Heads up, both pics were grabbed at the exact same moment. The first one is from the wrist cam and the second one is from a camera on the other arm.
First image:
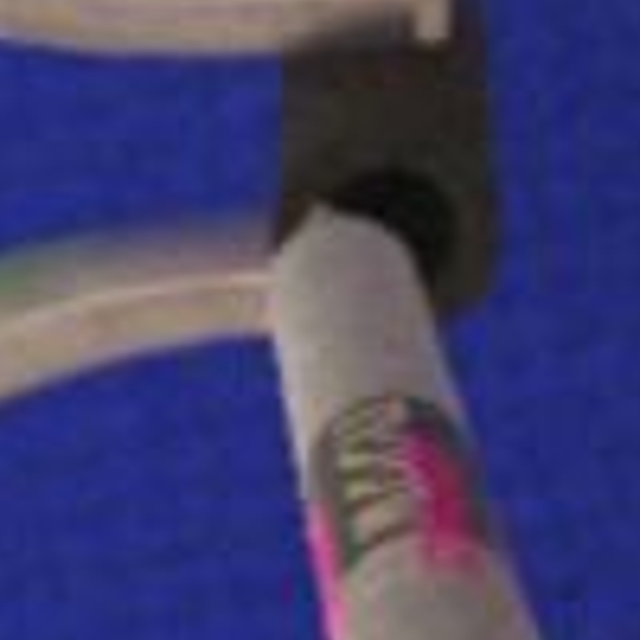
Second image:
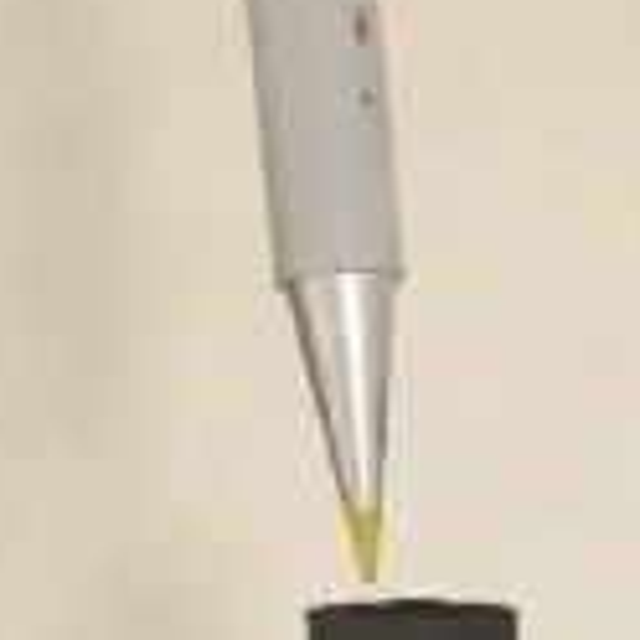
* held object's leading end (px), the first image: (322, 211)
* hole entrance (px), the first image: (387, 235)
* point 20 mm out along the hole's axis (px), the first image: (388, 331)
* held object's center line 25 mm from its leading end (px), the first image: (344, 299)
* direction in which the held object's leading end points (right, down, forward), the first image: [-0.08, -0.15, 0.99]
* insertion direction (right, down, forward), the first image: [-0.01, -0.24, 0.97]
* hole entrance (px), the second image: (411, 610)
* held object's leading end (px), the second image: (370, 582)
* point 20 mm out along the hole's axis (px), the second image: (409, 353)
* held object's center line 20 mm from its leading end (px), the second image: (344, 318)
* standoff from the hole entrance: 2.7 mm
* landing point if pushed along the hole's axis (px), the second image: (370, 616)
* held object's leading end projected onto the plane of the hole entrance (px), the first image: (322, 200)
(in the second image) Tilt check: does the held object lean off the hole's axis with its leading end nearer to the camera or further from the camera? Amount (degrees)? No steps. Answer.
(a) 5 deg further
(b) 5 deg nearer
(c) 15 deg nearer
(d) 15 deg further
b
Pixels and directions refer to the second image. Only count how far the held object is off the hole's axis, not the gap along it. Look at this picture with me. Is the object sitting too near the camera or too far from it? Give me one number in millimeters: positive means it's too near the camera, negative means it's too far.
+4.4 mm
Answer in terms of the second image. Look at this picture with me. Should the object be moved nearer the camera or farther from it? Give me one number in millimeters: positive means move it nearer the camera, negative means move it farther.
-4.4 mm
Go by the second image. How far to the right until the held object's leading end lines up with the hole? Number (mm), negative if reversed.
3.2
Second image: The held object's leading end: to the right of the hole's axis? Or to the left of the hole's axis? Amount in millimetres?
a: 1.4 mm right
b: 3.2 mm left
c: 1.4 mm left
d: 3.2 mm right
b
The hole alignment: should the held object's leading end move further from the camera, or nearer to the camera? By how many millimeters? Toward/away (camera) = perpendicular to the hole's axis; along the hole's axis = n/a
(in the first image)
further, 2.6 mm
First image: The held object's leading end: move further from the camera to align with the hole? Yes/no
yes
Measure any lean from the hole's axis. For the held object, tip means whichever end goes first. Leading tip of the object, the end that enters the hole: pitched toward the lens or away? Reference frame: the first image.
Away
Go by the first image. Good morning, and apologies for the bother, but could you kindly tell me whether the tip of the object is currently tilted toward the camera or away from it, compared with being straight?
Away
